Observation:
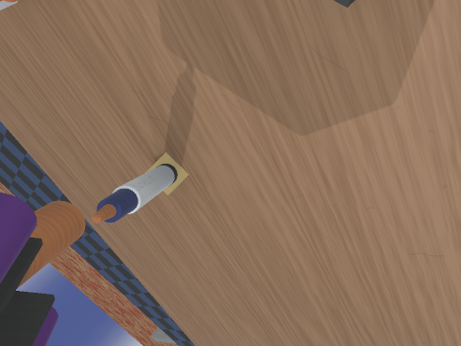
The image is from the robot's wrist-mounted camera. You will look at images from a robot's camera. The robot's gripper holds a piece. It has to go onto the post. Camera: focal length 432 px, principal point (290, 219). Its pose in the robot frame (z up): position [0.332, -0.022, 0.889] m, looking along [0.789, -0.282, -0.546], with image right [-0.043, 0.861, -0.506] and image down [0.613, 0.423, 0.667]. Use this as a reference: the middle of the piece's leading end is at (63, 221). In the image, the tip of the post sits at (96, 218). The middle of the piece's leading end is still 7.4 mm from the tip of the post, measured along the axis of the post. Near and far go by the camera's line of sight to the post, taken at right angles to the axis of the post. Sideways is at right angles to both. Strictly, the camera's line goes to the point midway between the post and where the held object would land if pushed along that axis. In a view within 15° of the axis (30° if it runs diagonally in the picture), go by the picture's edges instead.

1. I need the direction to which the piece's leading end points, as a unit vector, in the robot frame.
[0.57, -0.43, -0.70]
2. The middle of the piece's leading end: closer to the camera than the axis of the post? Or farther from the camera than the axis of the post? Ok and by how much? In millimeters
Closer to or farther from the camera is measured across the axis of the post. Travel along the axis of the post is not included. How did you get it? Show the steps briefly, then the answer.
Leading end at (63, 221), post at (96, 218)
Gap along the axis ≈ 7.4 mm
Pushed straight on, it lands at (75, 215)
Its miss has a component of 14.9 px farther from the camera
Scale that way ≈ 3.34 px/mm
Offset = 14.9 / 3.34 = 4.5 mm
=> farther, 4.5 mm
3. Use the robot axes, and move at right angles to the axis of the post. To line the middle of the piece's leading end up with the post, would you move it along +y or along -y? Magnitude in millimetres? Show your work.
Move down in the image ≈ 3.9 mm, along [0.68, 0.71, 0.18]
Move farther from the camera ≈ -4.5 mm, along [0.40, -0.57, 0.72]
y: 3.9 × 0.71 + -4.5 × -0.57 = 5.3 mm
=> +y, 5.3 mm
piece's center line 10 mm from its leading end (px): (44, 234)
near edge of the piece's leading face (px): (81, 211)
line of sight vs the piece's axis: 30 deg
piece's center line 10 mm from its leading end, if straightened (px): (44, 231)
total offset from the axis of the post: 5.9 mm
